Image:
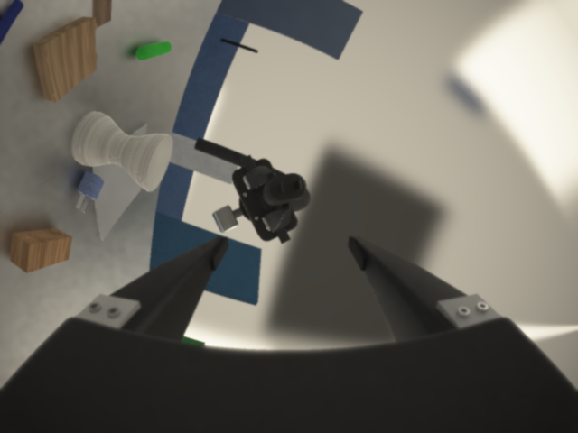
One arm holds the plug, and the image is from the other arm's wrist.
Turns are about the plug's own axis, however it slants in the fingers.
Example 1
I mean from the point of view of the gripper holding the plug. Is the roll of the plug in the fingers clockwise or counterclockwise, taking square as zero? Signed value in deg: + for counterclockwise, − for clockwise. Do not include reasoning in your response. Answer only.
15

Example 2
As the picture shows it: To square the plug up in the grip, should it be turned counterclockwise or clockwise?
Counterclockwise

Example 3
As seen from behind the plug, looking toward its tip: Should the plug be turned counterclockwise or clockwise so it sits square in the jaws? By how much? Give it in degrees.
15° clockwise

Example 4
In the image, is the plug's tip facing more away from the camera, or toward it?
Toward

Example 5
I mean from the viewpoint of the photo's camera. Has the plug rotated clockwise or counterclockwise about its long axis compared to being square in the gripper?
Clockwise
